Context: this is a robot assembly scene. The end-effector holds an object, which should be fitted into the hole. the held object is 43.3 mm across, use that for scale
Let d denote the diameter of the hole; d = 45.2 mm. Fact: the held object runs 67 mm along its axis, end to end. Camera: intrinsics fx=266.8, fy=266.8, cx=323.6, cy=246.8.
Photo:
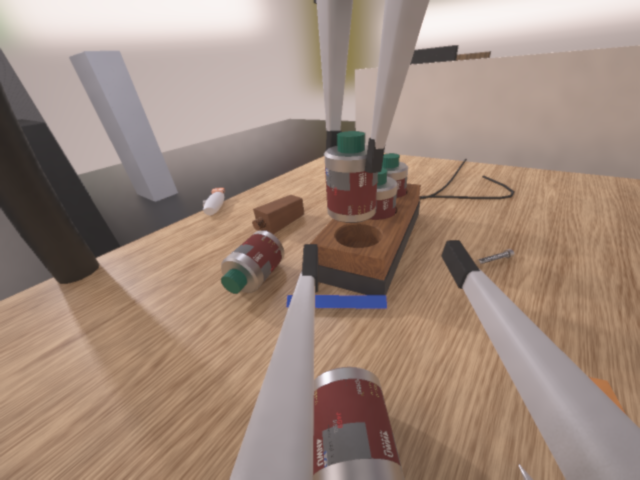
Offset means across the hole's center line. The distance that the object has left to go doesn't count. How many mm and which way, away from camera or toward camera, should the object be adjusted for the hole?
5.7 mm away from the camera.
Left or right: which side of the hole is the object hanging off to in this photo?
left
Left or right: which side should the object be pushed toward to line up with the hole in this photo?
right
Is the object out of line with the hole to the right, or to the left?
left
